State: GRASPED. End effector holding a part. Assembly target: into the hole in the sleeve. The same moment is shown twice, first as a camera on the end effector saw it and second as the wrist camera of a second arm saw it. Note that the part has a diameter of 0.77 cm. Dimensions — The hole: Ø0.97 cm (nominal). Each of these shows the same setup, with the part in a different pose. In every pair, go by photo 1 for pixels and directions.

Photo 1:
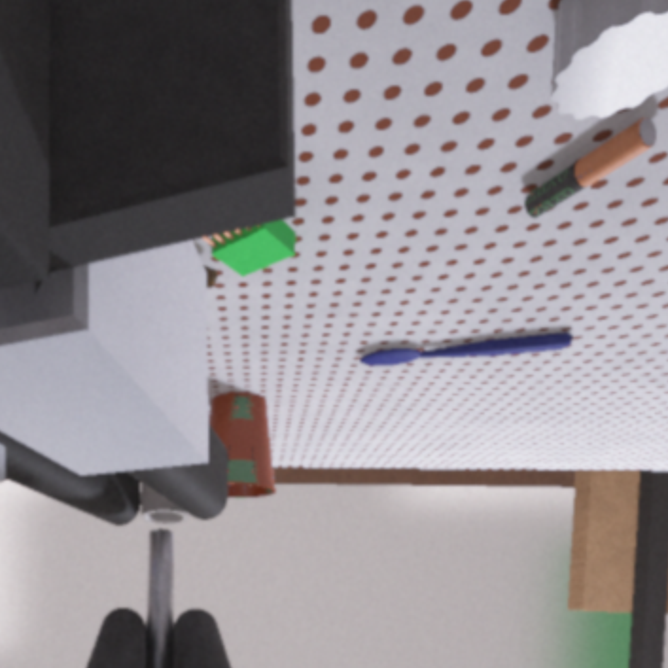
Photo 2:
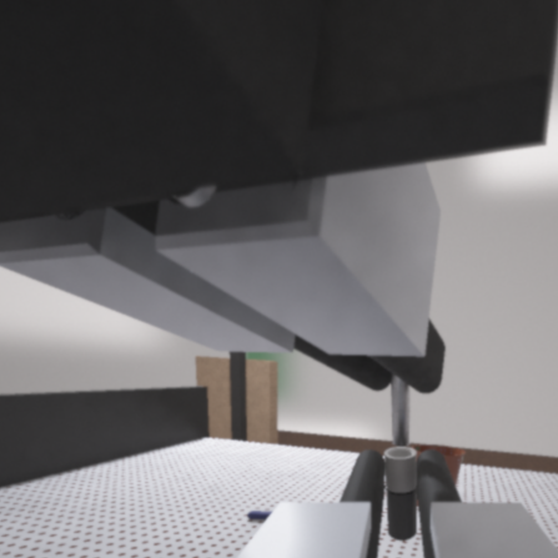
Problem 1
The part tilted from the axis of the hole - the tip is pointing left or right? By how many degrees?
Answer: 0°
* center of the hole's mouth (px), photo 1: [164, 517]
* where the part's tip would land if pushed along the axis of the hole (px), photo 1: [161, 516]

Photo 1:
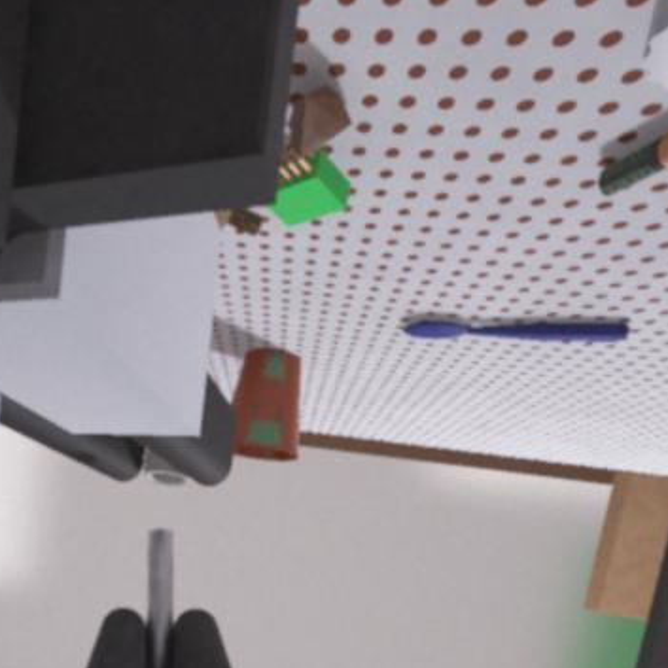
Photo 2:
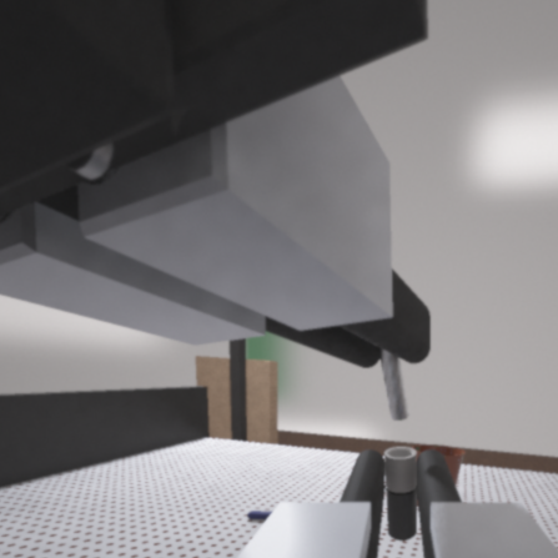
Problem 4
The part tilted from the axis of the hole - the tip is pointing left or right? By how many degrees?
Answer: 7° left
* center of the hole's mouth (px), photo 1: [166, 479]
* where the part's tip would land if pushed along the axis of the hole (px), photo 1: [167, 481]

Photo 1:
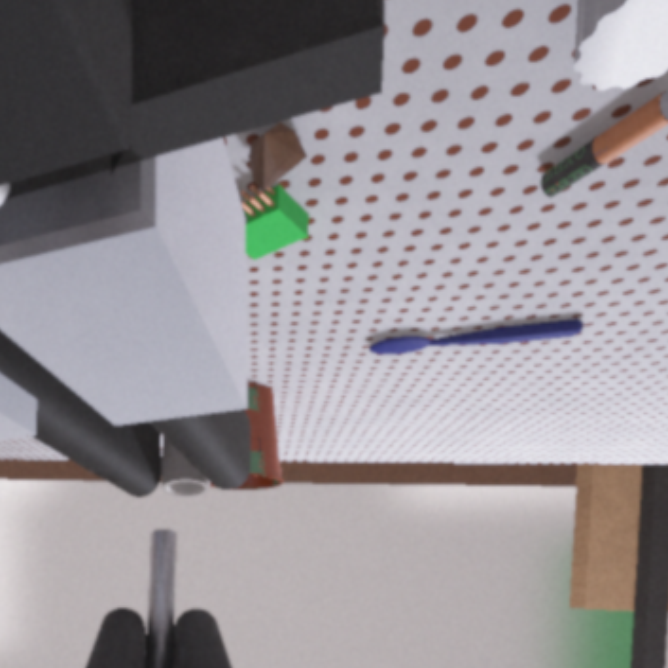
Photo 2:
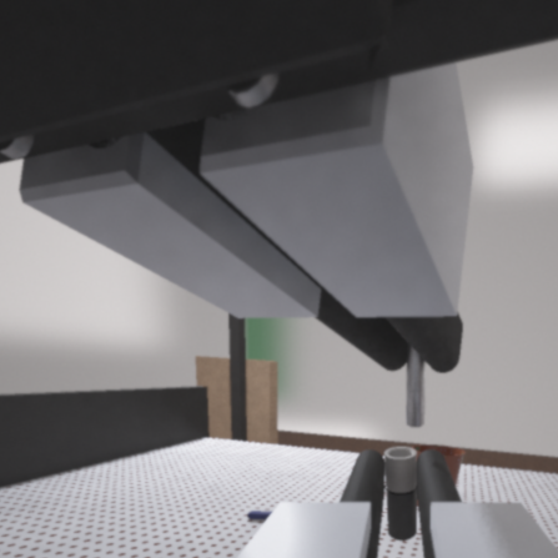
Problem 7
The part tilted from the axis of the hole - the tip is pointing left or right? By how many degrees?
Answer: 1° right
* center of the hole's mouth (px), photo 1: [185, 488]
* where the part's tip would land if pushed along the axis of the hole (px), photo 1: [164, 491]

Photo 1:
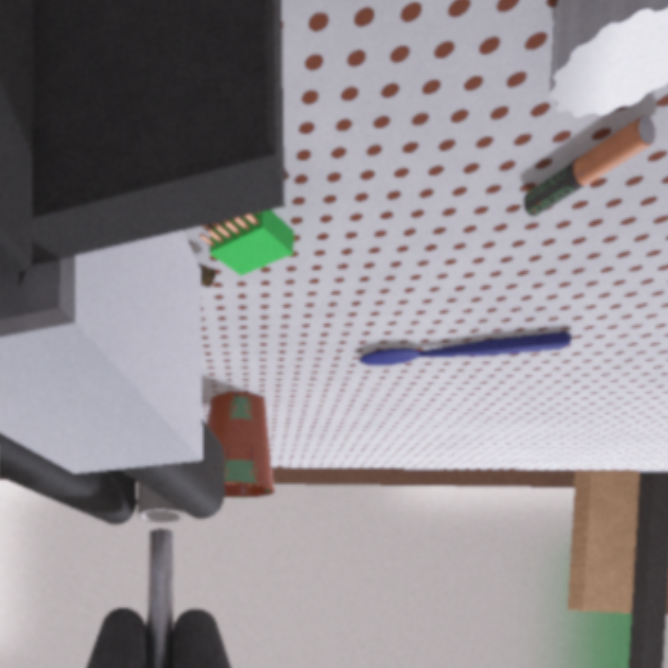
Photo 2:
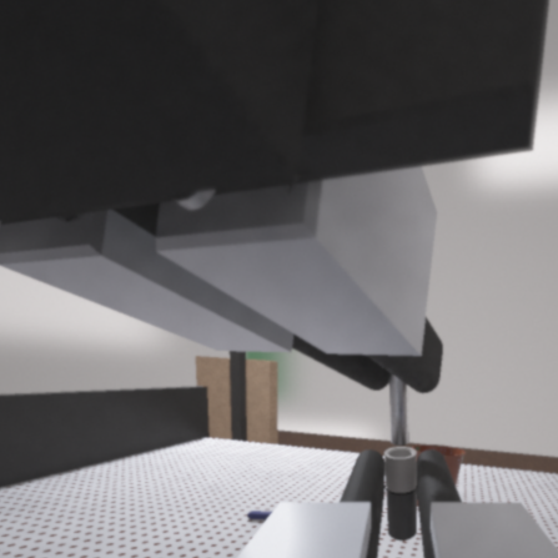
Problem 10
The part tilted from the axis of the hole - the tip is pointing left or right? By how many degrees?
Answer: 0°
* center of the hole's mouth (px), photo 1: [161, 517]
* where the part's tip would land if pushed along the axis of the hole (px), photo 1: [161, 517]
